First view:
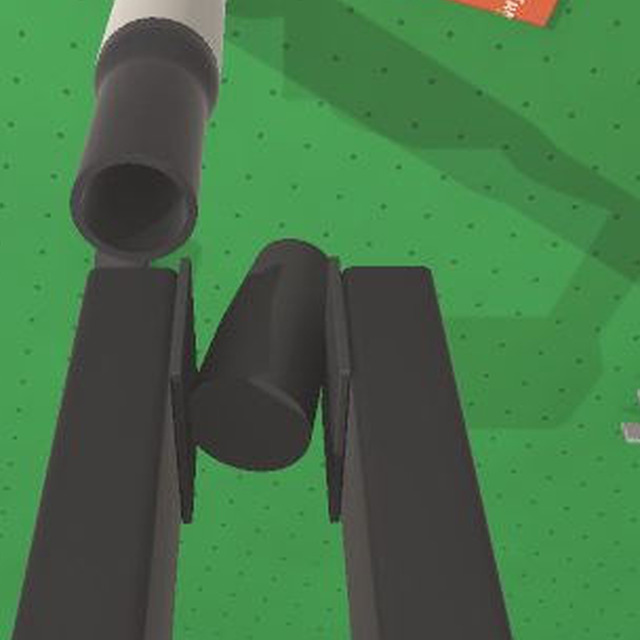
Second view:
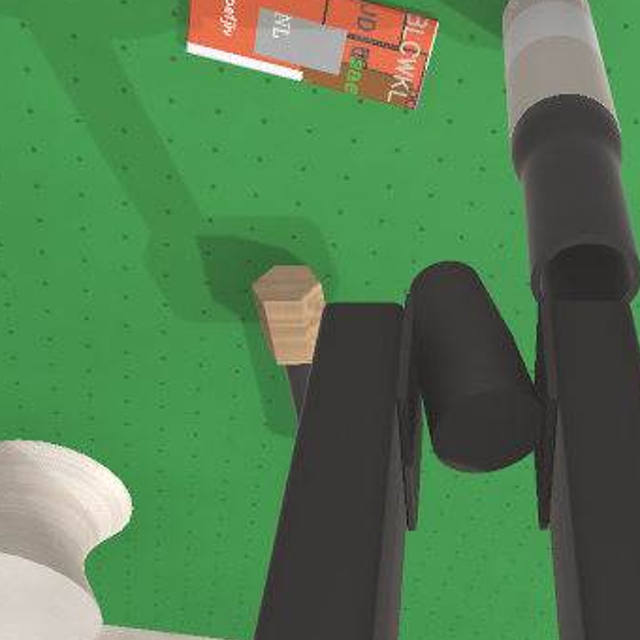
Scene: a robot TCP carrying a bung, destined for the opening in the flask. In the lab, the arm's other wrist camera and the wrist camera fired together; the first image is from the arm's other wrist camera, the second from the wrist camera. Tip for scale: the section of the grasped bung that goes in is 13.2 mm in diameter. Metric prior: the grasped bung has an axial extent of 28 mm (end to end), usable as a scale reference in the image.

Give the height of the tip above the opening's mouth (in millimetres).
8 mm
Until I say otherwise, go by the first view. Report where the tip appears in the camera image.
(294, 271)
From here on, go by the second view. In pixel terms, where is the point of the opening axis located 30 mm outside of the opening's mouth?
(608, 429)
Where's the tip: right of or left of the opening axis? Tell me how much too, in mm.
left, 21 mm
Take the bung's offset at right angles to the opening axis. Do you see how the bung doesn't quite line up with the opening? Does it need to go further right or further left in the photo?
It needs to go further right.
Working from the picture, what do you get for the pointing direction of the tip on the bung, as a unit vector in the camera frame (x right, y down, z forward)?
[-0.21, -0.63, 0.74]
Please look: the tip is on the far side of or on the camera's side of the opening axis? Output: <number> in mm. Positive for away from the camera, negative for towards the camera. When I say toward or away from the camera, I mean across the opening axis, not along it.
-6
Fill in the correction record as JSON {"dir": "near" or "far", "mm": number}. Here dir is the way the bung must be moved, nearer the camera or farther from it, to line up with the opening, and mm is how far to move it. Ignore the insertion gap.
{"dir": "far", "mm": 6}
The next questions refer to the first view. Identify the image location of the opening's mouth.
(133, 209)
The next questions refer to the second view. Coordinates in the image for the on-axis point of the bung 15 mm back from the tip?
(467, 360)
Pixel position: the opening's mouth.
(586, 280)
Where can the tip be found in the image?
(445, 290)
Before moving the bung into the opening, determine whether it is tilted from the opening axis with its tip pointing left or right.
left
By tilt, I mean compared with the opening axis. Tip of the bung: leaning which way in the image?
Left
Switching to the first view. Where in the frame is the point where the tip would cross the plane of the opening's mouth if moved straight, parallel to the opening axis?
(292, 237)
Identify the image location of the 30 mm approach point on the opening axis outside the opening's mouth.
(106, 359)
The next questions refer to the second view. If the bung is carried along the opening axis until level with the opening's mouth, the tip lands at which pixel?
(446, 257)
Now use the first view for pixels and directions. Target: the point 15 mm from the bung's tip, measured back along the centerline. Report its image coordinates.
(270, 347)
